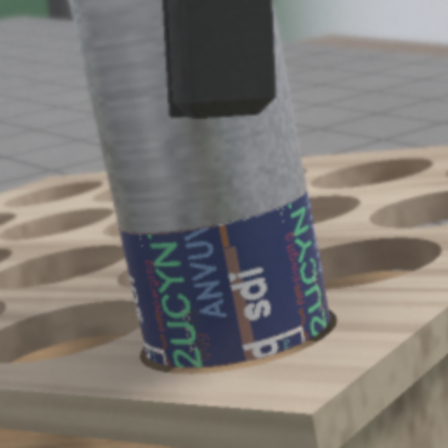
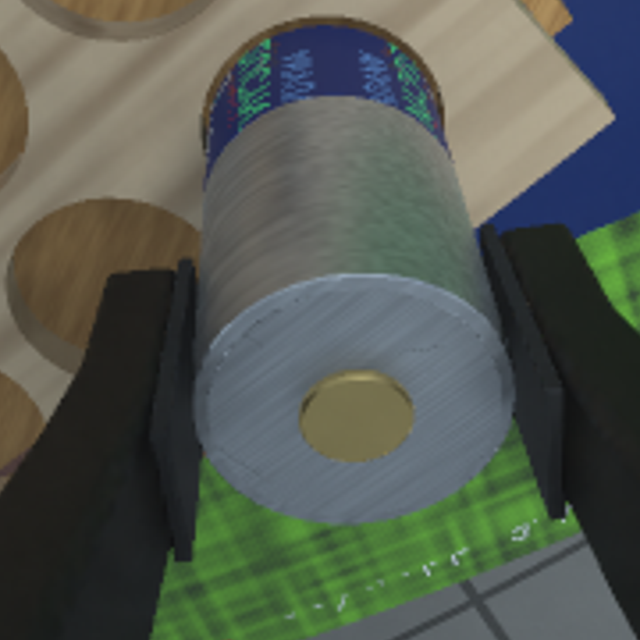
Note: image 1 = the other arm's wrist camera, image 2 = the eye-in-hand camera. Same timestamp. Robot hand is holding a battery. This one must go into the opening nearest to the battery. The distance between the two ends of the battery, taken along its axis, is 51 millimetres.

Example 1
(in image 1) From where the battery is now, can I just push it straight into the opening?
Yes. It's lined up and straight, so push it straight in.
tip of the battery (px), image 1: (238, 334)
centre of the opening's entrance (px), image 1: (238, 335)
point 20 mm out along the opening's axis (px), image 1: (210, 195)
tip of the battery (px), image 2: (323, 130)
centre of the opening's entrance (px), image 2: (323, 129)
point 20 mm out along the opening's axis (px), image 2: (333, 219)
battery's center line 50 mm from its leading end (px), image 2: (355, 411)
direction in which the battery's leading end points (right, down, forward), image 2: [-0.07, -0.37, 0.93]
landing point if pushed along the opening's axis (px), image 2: (323, 129)
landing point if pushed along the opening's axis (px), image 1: (238, 335)
